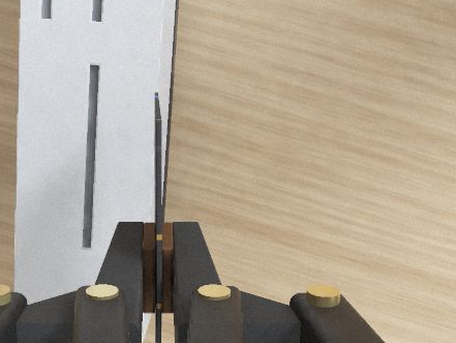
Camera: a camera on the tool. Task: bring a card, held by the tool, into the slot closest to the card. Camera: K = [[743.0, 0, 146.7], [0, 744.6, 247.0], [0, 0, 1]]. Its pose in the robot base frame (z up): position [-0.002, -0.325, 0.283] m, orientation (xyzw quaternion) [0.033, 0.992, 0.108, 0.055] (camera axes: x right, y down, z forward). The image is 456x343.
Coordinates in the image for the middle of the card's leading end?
(156, 192)

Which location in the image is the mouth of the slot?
(90, 158)

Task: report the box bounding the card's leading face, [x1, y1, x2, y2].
[154, 97, 157, 280]

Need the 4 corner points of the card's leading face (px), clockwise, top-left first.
(154, 97), (157, 97), (157, 280), (154, 280)

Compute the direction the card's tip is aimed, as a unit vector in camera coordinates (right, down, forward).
[0.01, -0.26, 0.97]

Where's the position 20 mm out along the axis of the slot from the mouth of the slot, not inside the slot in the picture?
(77, 166)

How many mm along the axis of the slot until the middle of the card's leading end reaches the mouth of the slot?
Hard to tell from nearly end-on: about 10 to 34 mm. A side view would help.

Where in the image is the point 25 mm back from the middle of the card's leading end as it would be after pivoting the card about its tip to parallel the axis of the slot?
(147, 207)

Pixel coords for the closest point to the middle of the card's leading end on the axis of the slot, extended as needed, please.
(76, 166)

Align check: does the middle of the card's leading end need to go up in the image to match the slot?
Yes

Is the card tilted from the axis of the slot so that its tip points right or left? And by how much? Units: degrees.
5° left

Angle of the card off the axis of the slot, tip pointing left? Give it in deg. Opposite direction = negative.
+5

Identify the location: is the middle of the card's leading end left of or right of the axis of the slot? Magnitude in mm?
22 mm right

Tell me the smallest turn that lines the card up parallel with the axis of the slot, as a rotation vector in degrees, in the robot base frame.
[3, 5, 0]

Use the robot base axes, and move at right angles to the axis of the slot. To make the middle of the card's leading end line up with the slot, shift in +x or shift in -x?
+x

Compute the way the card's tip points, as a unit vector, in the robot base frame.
[0.09, -0.04, -0.99]

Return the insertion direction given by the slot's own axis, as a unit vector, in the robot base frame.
[0.00, 0.00, -1.00]

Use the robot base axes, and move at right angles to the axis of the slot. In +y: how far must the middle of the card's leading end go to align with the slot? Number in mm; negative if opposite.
-8

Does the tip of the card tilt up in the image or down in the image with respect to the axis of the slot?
Up

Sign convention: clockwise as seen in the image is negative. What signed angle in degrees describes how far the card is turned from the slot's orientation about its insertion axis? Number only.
4

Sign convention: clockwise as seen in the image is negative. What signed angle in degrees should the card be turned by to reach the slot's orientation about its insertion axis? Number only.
-4

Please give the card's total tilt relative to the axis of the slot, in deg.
6
